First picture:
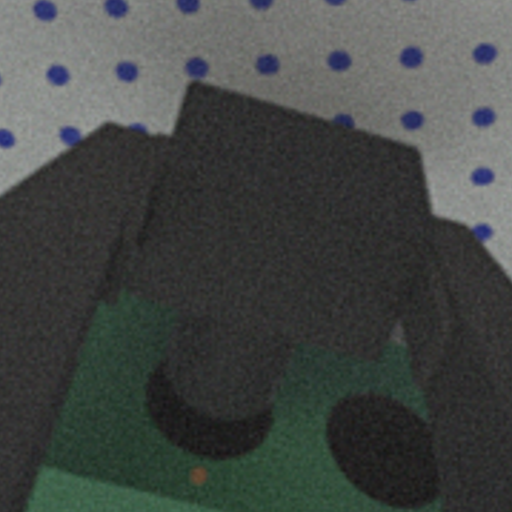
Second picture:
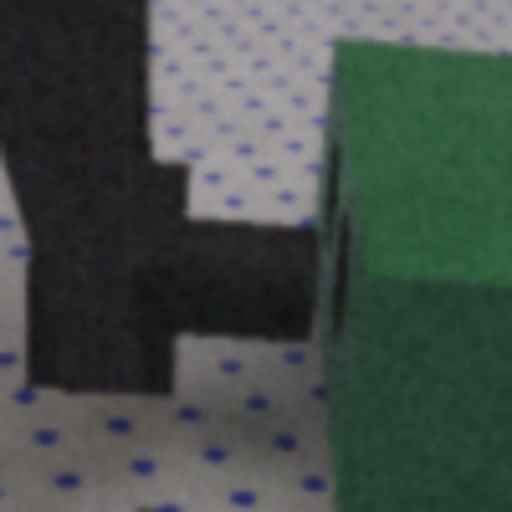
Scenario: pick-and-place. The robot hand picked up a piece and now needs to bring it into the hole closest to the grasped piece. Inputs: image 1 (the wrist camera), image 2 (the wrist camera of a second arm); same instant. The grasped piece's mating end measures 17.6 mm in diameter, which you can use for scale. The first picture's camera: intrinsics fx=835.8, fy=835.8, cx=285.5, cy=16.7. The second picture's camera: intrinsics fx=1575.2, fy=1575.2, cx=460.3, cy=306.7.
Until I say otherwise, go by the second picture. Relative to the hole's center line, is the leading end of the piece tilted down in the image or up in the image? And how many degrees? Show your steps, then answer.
Leading end at (313, 285)
20 mm back along its center line: (178, 275)
If it were straight, that would be at (178, 275)
The difference has a component of 0.6 px up in the image
At about 6.79 px/mm, that's 0.6 / 6.79 = 0.1 mm
Its tail end leans asin(0.1 / 20) = 0° that way
=> 0°

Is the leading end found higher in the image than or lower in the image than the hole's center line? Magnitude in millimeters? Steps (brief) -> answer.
Leading end at (313, 285), hole at (341, 276)
Gap along the axis ≈ 3.8 mm
Pushed straight in, it lands at (339, 287)
Its miss has a component of 11.8 px down in the image
Scale that way ≈ 6.69 px/mm
Offset = 11.8 / 6.69 = 1.8 mm
=> Lower, 1.8 mm

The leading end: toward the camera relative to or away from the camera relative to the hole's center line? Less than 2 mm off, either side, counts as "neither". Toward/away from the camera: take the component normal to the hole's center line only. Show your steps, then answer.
The second picture: leading end at (313, 285), hole at (341, 276)
The first picture: leading end at (221, 370), hole at (210, 400)
Let g be the gap along the axis, d the offset away from the second picture's camera, and s the offset downward in the second picture
s ≈ 1.8 mm
In the second picture it looks 4.0 mm out along the axis: 0.99 g + 0.1 d = 4.0
In the first picture it looks -0.1 mm across the axis (right is positive): 0.78 d - 0.62 s = -0.1
Solving: g = 3.9 mm, d = 1.3 mm
=> neither
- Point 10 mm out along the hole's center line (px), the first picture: (228, 351)
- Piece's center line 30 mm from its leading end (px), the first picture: (282, 212)
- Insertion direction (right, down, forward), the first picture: [-0.30, 0.87, 0.39]
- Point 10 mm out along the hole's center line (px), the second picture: (273, 271)
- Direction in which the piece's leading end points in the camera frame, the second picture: [0.98, 0.08, 0.17]
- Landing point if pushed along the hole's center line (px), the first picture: (214, 388)
